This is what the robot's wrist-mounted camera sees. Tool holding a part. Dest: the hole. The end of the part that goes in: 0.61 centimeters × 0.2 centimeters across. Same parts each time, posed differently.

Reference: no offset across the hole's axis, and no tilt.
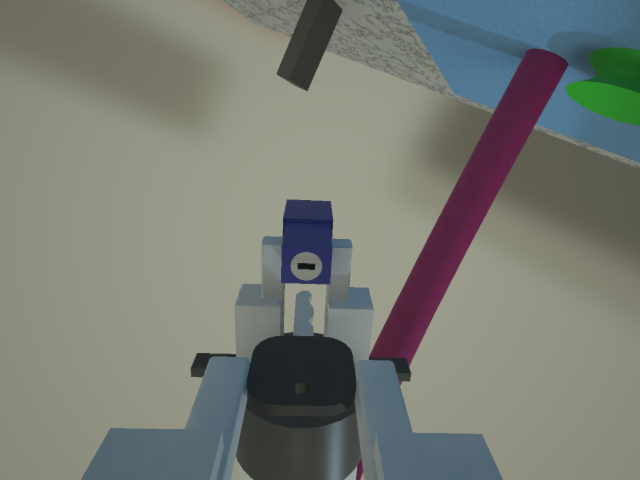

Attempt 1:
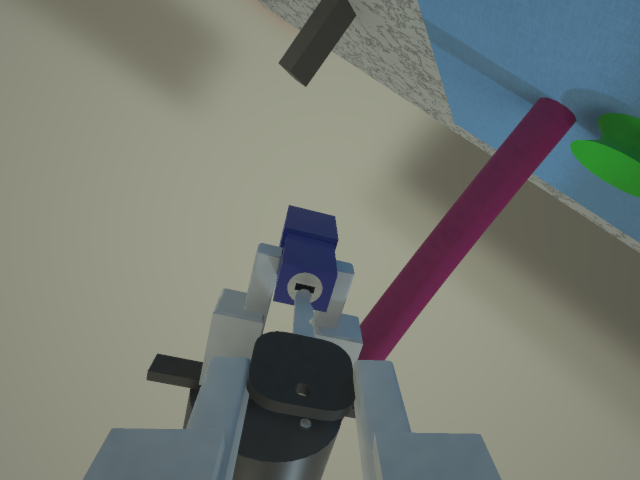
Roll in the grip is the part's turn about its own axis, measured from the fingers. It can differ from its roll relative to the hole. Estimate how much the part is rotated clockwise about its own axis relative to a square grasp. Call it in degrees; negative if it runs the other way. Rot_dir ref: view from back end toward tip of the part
12

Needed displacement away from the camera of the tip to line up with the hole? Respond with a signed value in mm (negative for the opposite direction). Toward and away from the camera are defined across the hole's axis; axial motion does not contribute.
0.1

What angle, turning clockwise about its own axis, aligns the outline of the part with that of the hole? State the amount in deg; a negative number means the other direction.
0

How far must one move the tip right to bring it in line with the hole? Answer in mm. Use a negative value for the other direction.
0.0
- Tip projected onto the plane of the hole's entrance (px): [304, 288]

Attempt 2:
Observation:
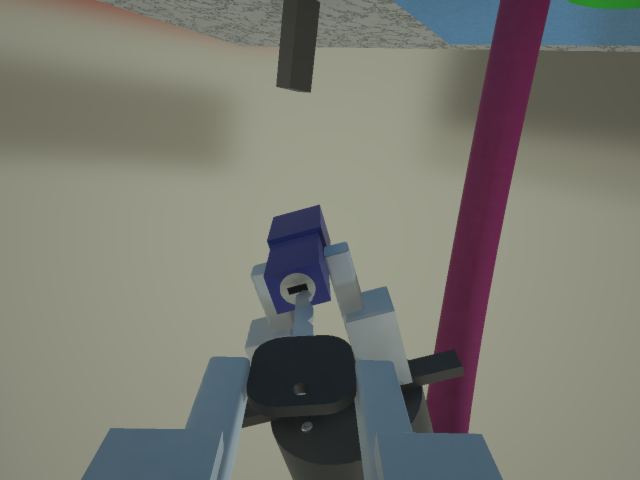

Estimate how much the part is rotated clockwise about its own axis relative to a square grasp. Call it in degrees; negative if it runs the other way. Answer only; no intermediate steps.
-5

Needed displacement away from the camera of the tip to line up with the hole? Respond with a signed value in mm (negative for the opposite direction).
-1.3

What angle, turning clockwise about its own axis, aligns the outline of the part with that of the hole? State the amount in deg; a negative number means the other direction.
-13

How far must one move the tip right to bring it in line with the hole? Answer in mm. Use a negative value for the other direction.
-2.7
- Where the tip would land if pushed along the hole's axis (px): [305, 292]

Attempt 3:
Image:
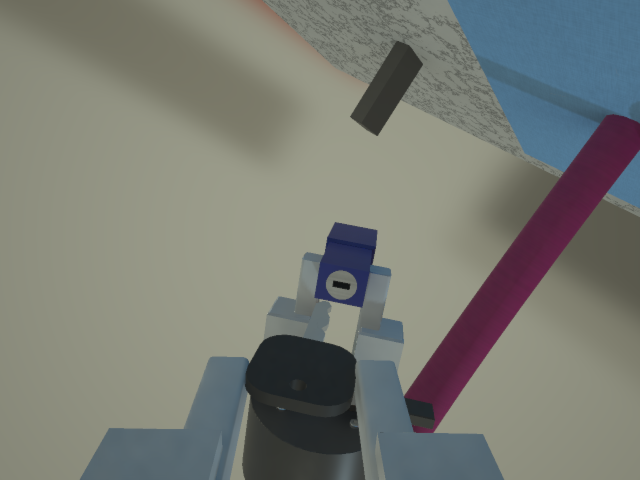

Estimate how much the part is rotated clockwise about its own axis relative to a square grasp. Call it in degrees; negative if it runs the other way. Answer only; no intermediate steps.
6

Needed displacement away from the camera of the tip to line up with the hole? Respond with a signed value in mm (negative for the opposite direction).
0.2

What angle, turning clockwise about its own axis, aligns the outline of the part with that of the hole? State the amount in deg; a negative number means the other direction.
0

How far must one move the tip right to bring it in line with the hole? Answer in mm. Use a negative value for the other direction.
3.4
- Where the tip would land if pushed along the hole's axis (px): [333, 282]

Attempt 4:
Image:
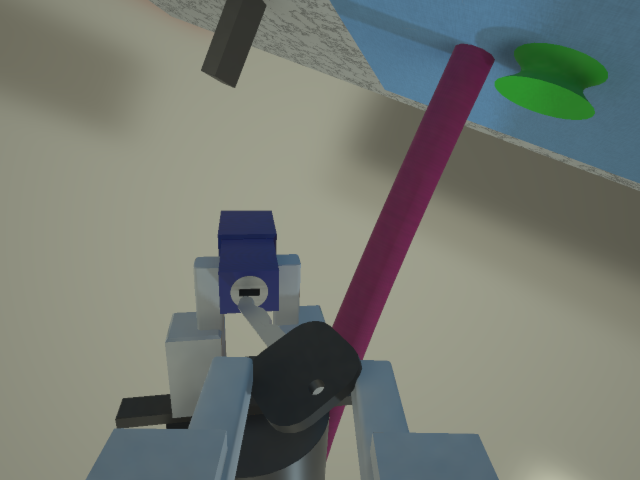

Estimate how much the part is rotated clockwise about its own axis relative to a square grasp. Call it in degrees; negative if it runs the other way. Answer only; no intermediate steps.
-25

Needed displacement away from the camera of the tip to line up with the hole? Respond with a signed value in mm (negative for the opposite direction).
-1.7

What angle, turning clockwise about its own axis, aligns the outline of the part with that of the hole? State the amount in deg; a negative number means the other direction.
25

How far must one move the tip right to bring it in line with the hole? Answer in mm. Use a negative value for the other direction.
2.0
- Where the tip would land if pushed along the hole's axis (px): [243, 297]
